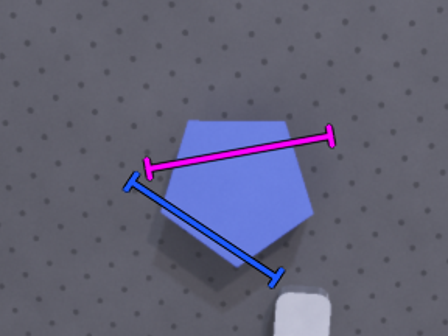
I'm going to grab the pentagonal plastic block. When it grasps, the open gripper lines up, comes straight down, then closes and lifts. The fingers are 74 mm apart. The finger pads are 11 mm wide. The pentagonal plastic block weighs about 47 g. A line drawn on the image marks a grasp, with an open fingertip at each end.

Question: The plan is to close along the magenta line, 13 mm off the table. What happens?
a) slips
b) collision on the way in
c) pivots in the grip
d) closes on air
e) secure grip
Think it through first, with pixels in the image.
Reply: Open fingertips: (148, 168) and (330, 136)
Way in: clear.
The fingers overlap it by 10 mm from their tips.
Width at the pads: 48 mm
Once gripped, the pads press on it about 20° from head-on.
Weight: about 47 g
Center of mass: (239, 185), 13 mm horizontally from the middle of where it's gripped
The pads can hold that.
Answer: e
